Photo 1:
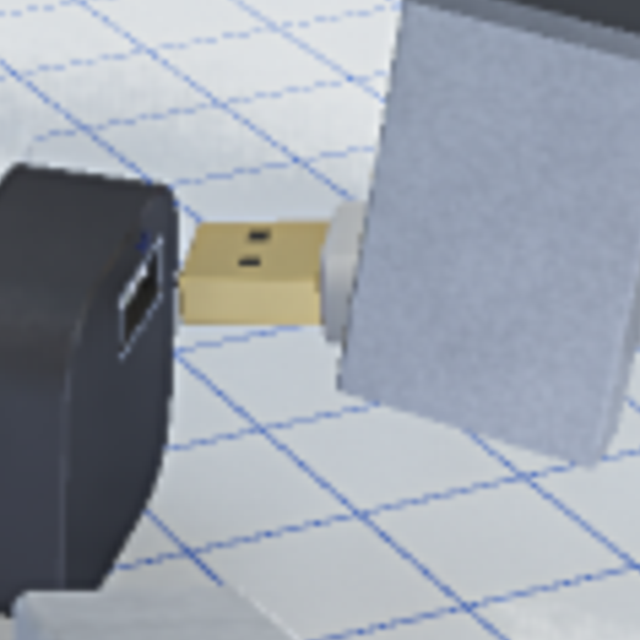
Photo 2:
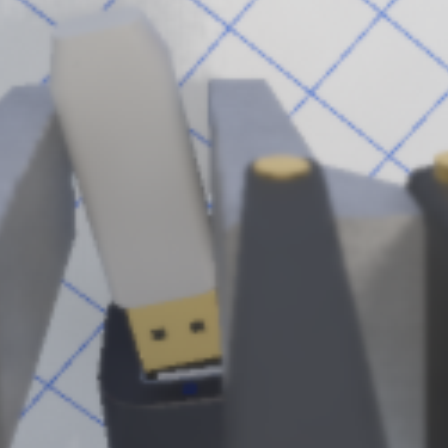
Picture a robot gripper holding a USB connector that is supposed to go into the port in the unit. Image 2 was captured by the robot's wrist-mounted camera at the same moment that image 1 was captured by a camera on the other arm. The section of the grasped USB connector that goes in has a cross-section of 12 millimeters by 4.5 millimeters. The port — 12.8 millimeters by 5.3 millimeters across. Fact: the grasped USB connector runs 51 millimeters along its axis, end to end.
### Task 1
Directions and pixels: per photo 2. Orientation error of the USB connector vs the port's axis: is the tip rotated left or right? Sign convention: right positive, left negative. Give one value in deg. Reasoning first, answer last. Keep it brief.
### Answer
Tip at [186, 351]
50 mm back along its center line: [98, 26]
If it were straight, that would be at [139, 4]
The difference has a component of 42.7 px left
At about 8.08 px/mm, that's 42.7 / 8.08 = 5.3 mm
Its tail end leans asin(5.3 / 50) = 6° that way, so its tip points right
Final answer: 6
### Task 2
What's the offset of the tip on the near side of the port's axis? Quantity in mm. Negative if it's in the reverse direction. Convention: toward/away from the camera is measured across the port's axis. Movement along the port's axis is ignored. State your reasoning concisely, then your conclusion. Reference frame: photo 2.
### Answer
Photo 2: tip at [186, 351], port at [189, 364]
Photo 1: tip at [189, 272], port at [140, 297]
Let g be the gap along the axis, d the offset away from photo 2's camera, and s the offset to the right in photo 2
s ≈ -0.2 mm
In photo 2 it looks 1.6 mm out along the axis: 0.81 g + 0.58 d = 1.6
In photo 1 it looks -2.8 mm across the axis (down is positive): 0.86 d + 0.52 s = -2.8
Solving: g = 4.2 mm, d = -3.1 mm
Final answer: 3.1
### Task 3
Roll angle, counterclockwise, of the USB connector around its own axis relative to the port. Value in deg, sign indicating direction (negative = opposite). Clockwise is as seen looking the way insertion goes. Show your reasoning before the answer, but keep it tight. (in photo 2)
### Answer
Across its tip, its midline runs from [144, 360] to [229, 343]
Matched to the port, that would run from [144, 360] to [229, 343]
So it's rolled about 0°
Final answer: 0
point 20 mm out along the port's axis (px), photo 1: [371, 333]
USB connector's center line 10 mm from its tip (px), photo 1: [307, 272]
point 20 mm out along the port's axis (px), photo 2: [172, 236]
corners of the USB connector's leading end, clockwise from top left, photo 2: [144, 348], [228, 331], [230, 355], [144, 372]
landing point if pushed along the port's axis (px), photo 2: [190, 378]
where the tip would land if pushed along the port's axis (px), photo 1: [141, 265]
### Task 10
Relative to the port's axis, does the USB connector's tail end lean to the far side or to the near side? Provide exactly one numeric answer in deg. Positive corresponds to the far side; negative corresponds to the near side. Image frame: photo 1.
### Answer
2
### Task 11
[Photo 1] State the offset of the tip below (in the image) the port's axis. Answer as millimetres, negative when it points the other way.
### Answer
-2.8
